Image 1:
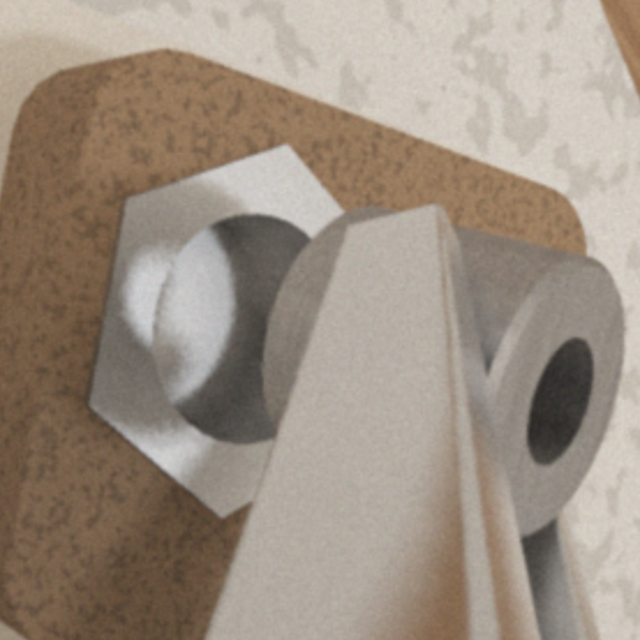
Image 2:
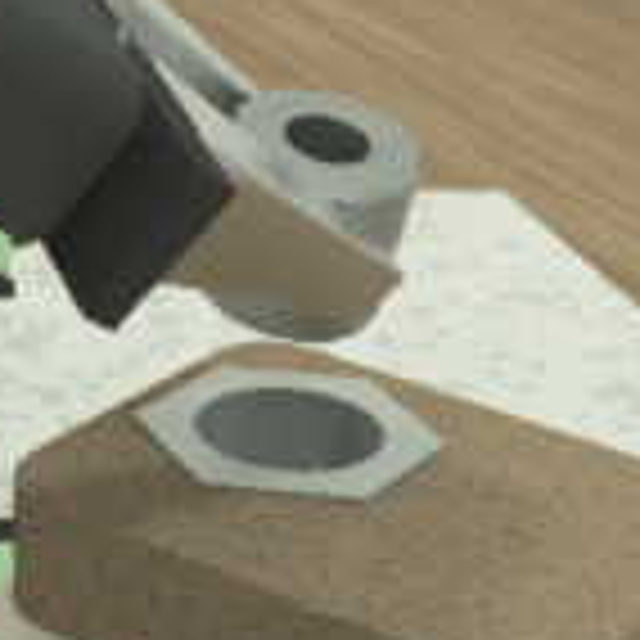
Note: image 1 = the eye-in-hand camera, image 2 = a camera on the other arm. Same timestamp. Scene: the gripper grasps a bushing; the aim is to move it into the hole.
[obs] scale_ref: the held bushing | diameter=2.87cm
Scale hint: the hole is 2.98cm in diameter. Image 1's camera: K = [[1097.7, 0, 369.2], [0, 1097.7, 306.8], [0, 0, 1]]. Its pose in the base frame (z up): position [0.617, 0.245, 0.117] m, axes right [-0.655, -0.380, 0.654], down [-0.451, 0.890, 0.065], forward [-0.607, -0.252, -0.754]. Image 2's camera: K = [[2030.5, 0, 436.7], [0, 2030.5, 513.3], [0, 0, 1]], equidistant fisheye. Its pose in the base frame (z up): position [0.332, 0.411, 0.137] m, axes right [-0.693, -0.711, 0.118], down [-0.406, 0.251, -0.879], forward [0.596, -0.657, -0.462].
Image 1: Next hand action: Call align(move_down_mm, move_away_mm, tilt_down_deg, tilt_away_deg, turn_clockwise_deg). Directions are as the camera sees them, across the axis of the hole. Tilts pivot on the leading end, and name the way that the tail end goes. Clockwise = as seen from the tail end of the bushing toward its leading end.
align(1.0, 3.3, -9, -14, 0)
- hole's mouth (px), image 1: [254, 329]
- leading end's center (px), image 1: [352, 333]
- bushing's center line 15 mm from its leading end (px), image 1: [464, 370]
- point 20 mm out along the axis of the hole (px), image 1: [355, 343]
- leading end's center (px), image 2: [287, 282]
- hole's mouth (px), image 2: [289, 428]
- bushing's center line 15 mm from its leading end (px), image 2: [309, 202]
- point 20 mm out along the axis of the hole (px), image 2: [301, 309]
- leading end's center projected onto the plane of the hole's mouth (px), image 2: [274, 419]
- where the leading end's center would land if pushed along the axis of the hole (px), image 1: [235, 318]
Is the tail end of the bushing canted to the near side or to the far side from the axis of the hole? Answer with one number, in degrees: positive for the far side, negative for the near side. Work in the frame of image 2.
-14.1
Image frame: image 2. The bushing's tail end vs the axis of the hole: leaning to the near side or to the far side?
near side
